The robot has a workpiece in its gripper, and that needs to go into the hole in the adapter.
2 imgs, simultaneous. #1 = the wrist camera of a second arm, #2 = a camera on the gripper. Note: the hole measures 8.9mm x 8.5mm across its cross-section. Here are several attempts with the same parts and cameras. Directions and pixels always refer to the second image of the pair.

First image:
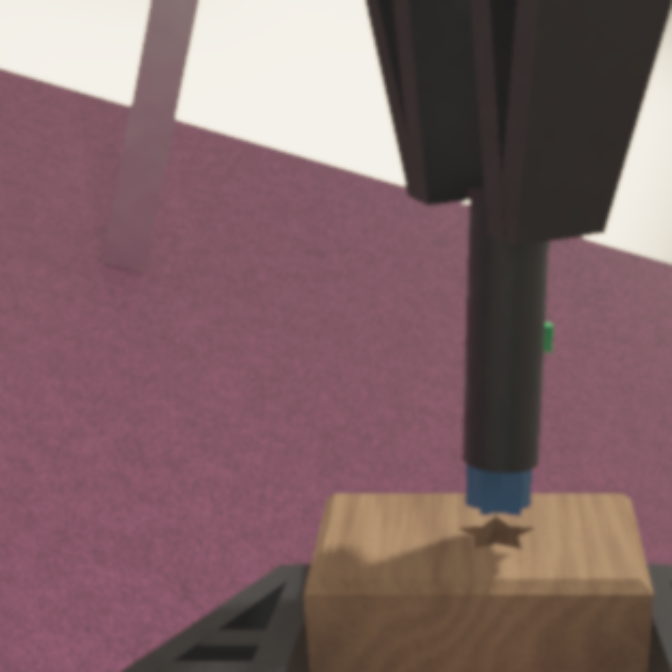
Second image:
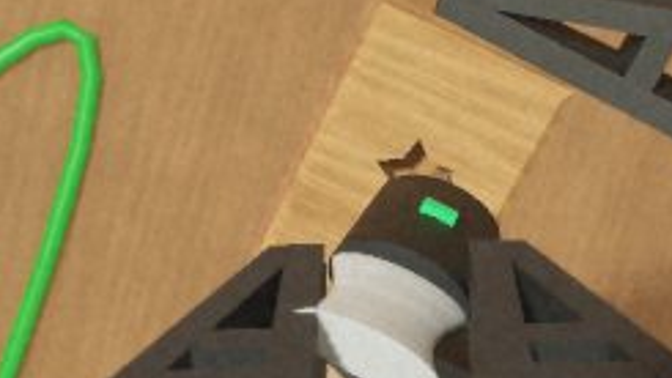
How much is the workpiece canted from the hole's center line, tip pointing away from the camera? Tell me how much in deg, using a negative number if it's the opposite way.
8
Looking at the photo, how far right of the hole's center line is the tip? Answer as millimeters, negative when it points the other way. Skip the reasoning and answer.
3.4
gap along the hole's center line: 4.8 mm

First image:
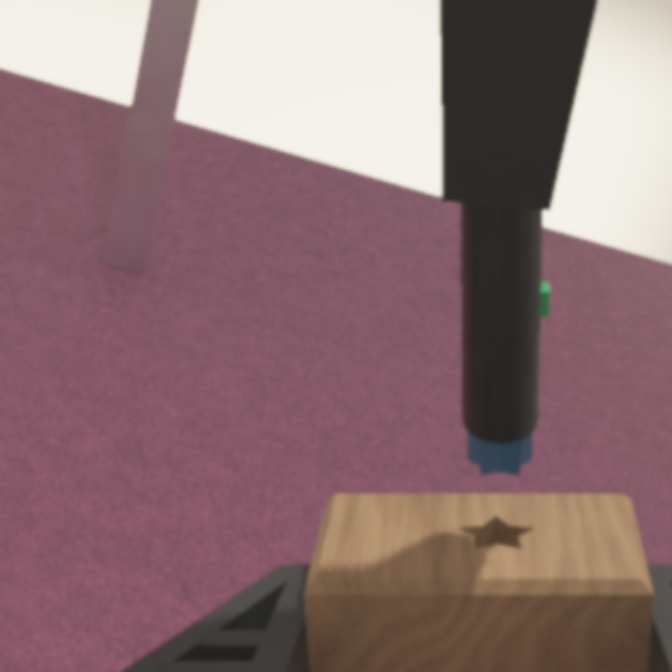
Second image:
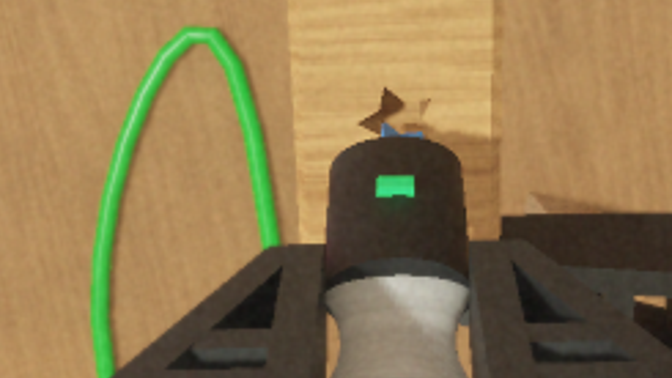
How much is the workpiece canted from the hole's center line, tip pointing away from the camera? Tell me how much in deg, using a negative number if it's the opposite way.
0
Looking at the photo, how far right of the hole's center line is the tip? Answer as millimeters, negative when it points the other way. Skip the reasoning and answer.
-0.4
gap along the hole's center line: 8.1 mm
